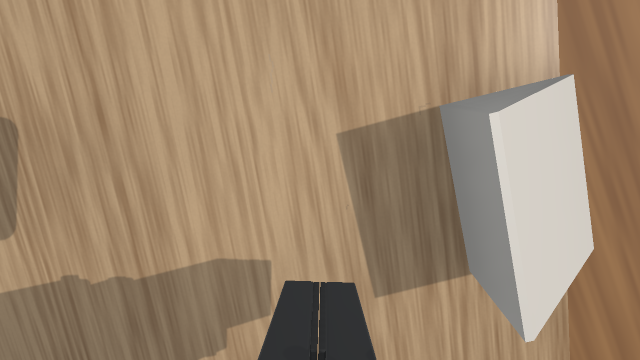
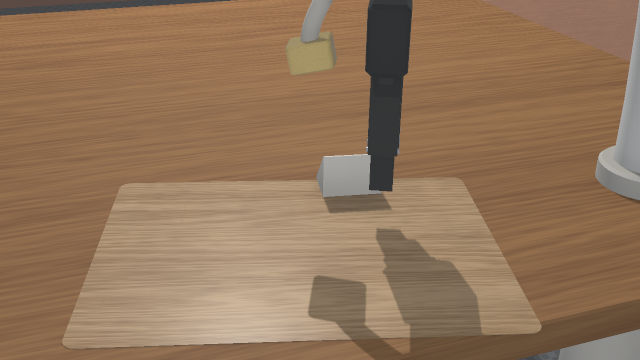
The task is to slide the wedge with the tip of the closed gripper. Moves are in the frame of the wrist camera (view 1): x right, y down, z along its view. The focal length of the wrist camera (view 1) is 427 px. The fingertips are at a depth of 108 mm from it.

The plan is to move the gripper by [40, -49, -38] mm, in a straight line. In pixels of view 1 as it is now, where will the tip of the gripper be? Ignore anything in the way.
[559, 92]

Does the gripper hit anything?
No.
